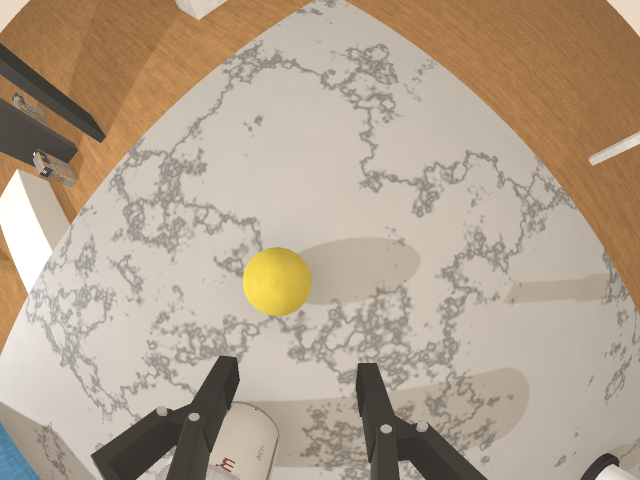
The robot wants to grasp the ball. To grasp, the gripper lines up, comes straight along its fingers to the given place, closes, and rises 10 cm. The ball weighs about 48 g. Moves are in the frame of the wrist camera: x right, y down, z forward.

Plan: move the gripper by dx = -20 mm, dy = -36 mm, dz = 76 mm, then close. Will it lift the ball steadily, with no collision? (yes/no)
yes
